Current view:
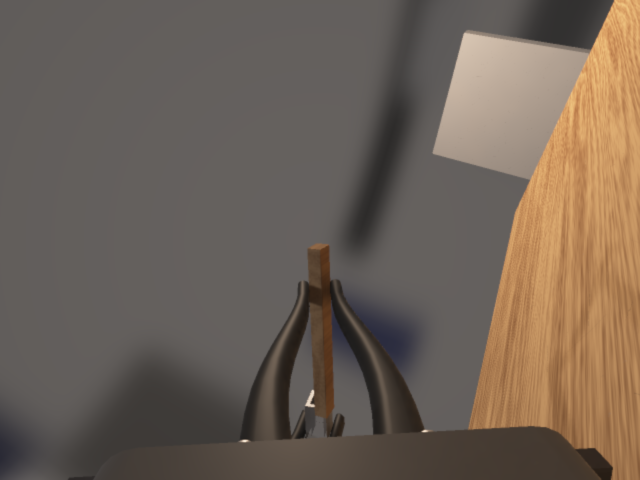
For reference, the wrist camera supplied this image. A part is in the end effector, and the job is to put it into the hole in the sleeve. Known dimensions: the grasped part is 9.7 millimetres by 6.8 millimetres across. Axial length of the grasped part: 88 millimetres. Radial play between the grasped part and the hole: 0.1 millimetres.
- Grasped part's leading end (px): [324, 411]
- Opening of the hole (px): [318, 399]
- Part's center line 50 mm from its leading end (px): [321, 322]
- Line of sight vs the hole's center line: 53.6°
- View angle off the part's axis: 52.0°
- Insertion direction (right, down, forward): [0.04, 0.97, 0.25]
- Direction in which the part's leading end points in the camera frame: [0.04, 0.97, 0.25]
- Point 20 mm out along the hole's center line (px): [317, 366]
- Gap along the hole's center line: 1.5 mm
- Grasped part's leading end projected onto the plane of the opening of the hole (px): [324, 413]
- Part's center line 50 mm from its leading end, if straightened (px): [321, 322]
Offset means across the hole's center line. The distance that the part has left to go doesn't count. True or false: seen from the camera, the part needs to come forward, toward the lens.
False
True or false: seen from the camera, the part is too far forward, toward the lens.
True
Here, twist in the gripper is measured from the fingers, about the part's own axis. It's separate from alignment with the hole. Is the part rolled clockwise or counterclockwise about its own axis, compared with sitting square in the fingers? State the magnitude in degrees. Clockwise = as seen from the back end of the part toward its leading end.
Clockwise, 28.1°
